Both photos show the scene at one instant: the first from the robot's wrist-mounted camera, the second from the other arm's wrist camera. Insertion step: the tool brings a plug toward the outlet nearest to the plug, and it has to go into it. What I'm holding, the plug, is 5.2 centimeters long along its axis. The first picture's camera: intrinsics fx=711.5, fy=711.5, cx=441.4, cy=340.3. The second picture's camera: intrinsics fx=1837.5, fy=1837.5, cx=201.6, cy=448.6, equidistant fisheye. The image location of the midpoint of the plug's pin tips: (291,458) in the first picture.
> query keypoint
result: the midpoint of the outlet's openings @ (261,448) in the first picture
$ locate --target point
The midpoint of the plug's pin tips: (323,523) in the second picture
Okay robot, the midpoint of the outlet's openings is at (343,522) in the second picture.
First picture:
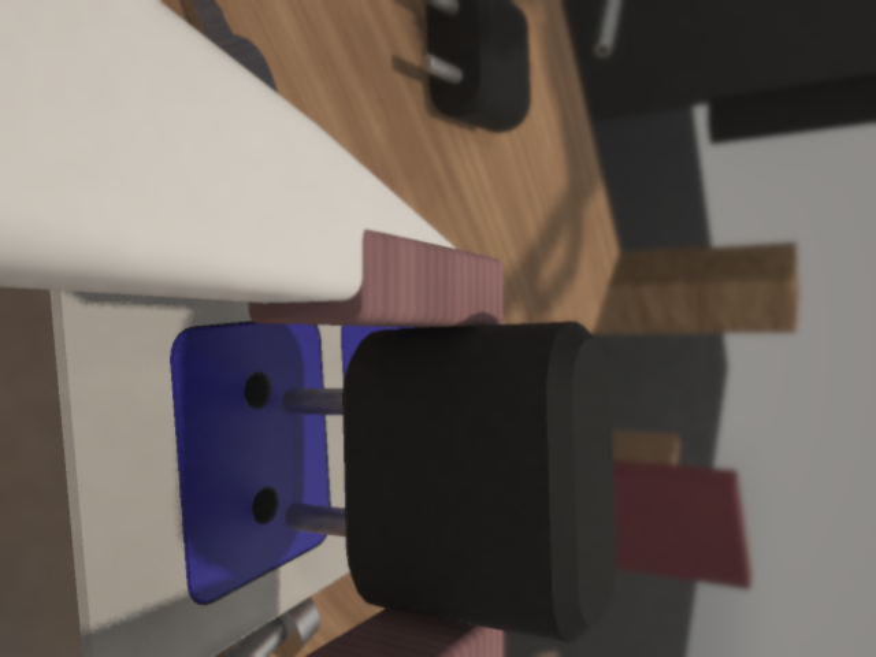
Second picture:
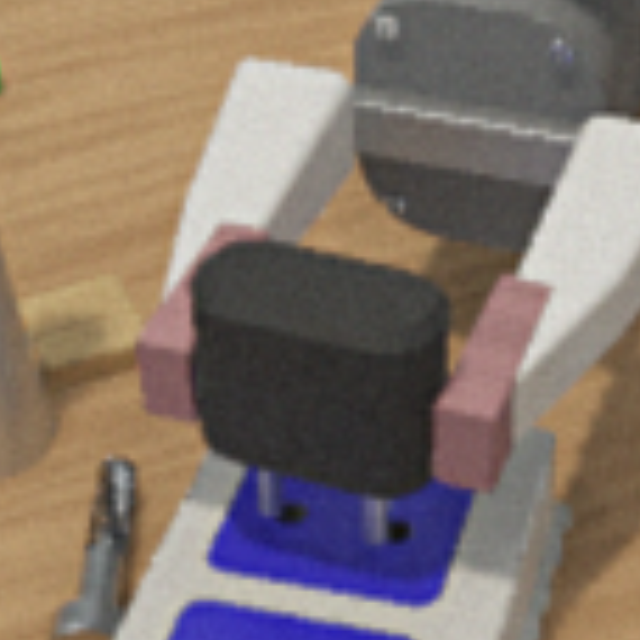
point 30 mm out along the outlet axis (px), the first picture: (419,464)
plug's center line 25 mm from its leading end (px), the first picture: (419,467)
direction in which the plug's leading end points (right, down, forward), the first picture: [-0.87, 0.03, 0.50]
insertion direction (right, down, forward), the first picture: [-0.87, 0.00, 0.49]
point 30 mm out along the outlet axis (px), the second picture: (335,390)
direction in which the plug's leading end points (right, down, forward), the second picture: [0.06, 0.74, 0.67]
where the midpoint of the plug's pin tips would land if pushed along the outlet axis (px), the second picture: (324,535)
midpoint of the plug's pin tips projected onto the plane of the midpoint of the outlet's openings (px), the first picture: (278,457)
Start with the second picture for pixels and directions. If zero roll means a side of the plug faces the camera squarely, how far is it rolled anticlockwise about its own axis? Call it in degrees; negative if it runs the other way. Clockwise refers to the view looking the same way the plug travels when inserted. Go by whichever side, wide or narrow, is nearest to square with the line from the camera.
-22.3
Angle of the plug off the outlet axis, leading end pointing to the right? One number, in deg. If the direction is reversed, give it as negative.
-1.8
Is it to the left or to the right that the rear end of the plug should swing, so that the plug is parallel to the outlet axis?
left
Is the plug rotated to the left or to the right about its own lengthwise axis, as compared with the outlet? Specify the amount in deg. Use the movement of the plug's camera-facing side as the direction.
5.3° left
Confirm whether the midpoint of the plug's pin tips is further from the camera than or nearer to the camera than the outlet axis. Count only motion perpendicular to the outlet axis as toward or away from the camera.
nearer
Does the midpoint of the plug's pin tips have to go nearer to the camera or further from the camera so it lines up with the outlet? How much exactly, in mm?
2.8 mm further
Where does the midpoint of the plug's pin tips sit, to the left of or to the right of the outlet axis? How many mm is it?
3.4 mm left
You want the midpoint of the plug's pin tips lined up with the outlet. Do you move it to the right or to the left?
right
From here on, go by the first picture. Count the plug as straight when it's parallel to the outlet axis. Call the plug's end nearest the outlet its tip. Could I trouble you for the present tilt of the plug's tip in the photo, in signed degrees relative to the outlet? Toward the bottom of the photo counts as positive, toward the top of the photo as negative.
+1.6°
